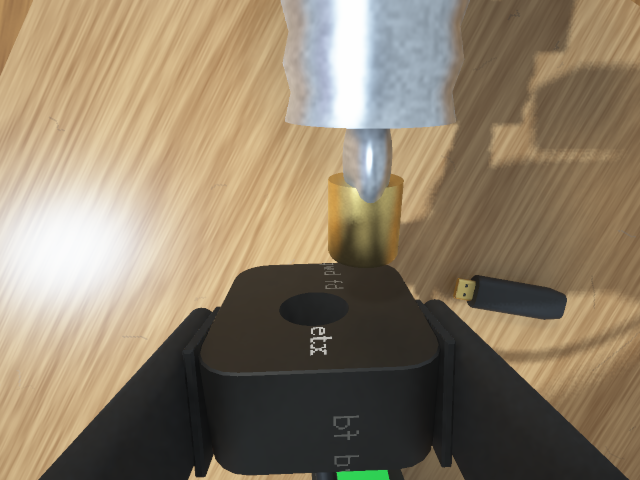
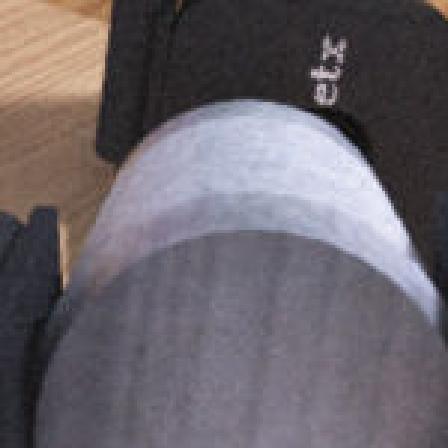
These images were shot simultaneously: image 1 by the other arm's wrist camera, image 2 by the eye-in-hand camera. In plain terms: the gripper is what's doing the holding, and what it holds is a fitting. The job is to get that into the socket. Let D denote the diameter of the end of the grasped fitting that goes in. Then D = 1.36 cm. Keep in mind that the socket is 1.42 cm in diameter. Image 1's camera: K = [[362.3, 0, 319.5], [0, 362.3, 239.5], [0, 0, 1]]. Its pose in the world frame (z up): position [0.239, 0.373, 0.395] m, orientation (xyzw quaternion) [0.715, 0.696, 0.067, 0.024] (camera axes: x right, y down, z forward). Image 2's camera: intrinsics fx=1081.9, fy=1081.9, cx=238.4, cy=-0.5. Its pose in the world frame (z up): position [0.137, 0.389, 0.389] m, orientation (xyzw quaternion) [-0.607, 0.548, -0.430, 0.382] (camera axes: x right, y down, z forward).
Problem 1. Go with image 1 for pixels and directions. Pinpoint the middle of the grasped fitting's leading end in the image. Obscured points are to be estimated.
[362, 253]
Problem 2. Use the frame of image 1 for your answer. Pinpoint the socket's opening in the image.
[314, 307]
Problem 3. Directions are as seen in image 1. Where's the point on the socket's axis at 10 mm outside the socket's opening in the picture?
[312, 261]
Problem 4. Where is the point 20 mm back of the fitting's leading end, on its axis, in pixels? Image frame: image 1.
[366, 149]
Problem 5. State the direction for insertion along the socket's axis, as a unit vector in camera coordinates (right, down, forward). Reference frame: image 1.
[0.03, 0.95, 0.30]
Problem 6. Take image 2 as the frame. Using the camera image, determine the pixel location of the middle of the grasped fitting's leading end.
[244, 182]
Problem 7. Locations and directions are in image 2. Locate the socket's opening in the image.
[319, 160]
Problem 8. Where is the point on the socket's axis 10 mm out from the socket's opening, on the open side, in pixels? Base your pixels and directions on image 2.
[326, 186]
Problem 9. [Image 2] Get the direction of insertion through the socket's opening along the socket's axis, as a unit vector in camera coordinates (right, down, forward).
[-0.01, -0.17, 0.99]
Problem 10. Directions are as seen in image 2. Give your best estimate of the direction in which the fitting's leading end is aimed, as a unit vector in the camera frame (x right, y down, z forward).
[0.00, -0.07, 1.00]
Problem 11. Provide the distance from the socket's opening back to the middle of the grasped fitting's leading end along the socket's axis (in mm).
11.2
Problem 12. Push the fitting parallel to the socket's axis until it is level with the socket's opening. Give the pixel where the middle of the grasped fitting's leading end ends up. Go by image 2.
[243, 153]
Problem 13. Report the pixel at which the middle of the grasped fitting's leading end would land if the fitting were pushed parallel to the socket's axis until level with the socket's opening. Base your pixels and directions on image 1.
[362, 304]
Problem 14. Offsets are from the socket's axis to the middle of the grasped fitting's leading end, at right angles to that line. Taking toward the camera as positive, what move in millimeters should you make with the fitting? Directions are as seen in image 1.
1.2 mm
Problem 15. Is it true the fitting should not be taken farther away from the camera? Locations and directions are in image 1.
Yes
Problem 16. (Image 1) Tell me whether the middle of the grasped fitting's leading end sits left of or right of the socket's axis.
Right
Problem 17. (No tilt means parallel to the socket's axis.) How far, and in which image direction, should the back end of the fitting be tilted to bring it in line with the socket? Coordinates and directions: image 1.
2° to the left
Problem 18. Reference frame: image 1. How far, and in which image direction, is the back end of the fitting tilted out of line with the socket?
2° to the right
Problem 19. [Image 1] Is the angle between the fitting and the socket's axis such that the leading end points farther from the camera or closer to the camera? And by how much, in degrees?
5° farther
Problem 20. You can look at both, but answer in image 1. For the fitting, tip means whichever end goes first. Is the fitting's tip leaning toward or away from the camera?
It's leaning away from the camera.
